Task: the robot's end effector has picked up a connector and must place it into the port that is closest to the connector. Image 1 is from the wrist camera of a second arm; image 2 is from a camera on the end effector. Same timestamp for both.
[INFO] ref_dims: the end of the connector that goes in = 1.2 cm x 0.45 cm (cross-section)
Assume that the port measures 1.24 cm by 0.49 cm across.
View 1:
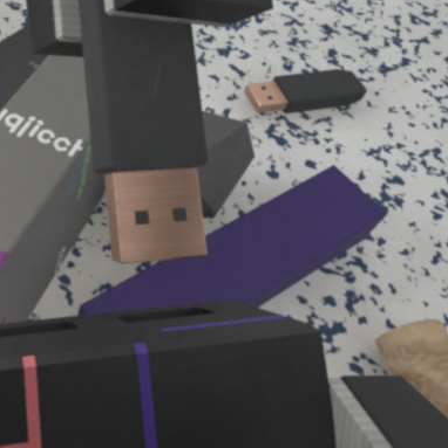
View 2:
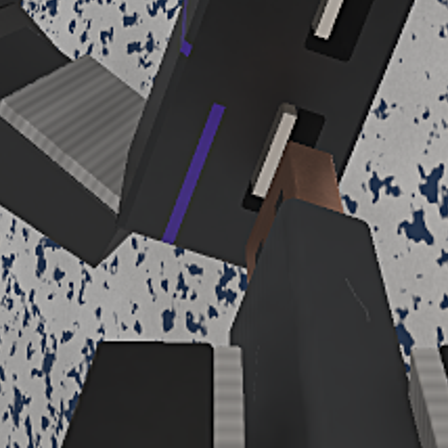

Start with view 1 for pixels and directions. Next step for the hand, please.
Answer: It's lined up and straight, so slide it straight in.
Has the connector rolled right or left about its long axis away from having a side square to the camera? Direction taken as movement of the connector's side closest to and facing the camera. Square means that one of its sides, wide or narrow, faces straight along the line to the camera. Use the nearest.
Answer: Right
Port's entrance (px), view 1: [165, 314]
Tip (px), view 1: [159, 258]
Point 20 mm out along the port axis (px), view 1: [149, 164]
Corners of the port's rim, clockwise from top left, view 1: [115, 316], [200, 307], [217, 313], [126, 323]
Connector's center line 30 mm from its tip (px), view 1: [137, 44]
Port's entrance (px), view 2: [283, 162]
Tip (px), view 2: [288, 200]
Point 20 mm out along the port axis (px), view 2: [298, 285]
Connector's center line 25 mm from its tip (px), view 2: [312, 392]
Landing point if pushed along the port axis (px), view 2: [283, 161]
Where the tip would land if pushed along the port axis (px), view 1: [164, 314]
